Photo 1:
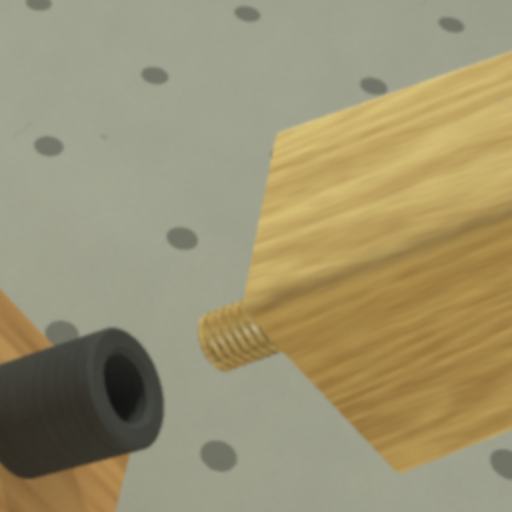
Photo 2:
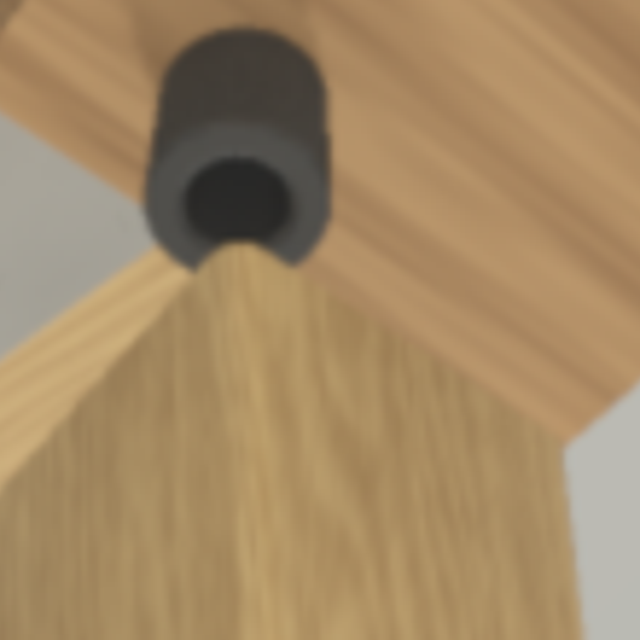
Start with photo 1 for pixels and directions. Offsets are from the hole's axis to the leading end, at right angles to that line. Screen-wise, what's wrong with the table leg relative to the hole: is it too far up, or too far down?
It's too far up on the screen.

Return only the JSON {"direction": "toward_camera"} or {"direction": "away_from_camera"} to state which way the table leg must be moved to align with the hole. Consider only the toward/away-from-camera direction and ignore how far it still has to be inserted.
{"direction": "away_from_camera"}

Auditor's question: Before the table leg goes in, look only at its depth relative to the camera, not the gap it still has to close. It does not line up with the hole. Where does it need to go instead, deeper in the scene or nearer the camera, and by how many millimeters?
Deeper in the scene, 1.6 mm

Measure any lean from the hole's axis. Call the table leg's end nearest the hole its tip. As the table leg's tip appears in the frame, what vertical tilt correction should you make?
Tip tilted up

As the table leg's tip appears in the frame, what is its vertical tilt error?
Tip tilted down

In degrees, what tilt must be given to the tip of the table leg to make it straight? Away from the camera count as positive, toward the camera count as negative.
-3°
